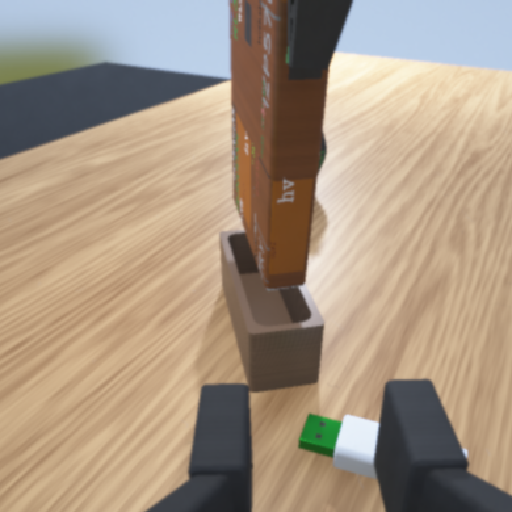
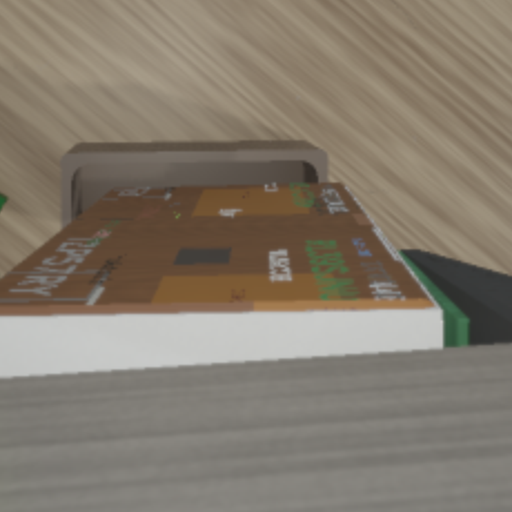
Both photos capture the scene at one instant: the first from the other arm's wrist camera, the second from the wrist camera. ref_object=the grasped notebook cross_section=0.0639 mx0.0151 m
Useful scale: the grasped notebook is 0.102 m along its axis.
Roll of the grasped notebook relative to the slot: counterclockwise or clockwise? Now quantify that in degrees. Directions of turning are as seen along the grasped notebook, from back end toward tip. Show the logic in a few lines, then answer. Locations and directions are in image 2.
Across its tip, its midline runs from [111, 215] to [344, 209]
Matched to the slot, that would run from [111, 212] to [344, 212]
So it's rolled about 1° counterclockwise
=> 1° counterclockwise
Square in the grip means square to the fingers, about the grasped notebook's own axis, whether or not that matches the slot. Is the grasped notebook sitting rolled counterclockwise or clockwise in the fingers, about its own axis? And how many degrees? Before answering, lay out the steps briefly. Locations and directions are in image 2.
Across its tip, its midline runs from [111, 215] to [344, 209]
Square in the fingers, that would run from [111, 215] to [344, 209]
So it's rolled about 0°
=> 0°
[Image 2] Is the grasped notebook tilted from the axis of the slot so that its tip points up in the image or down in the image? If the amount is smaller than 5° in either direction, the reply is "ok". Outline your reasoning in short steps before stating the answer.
Tip at [227, 212]
50 mm back along its center line: [216, 260]
If it were straight, that would be at [248, 261]
The difference has a component of 1.5 px up in the image
At about 4.98 px/mm, that's 1.5 / 4.98 = 0.3 mm
Its back end leans asin(0.3 / 50) = 0° that way
=> ok
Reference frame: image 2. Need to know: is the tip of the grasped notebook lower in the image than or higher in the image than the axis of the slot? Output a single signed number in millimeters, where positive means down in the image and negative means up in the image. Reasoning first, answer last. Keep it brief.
Tip at [227, 212], slot at [196, 199]
Gap along the axis ≈ 10.6 mm
Pushed straight in, it lands at [224, 205]
Its miss has a component of 6.5 px down in the image
Scale that way ≈ 3.52 px/mm
Offset = 6.5 / 3.52 = 1.8 mm
=> 1.8
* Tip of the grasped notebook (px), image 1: [265, 238]
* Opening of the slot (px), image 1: [265, 271]
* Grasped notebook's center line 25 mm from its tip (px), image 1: [267, 181]
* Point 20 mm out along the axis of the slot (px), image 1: [265, 226]
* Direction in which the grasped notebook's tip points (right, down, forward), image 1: [-0.04, 0.72, 0.70]
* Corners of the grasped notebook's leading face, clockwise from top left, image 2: [111, 190], [343, 185], [345, 234], [112, 239]
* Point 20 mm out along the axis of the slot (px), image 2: [200, 213]
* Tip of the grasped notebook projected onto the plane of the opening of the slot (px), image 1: [265, 261]
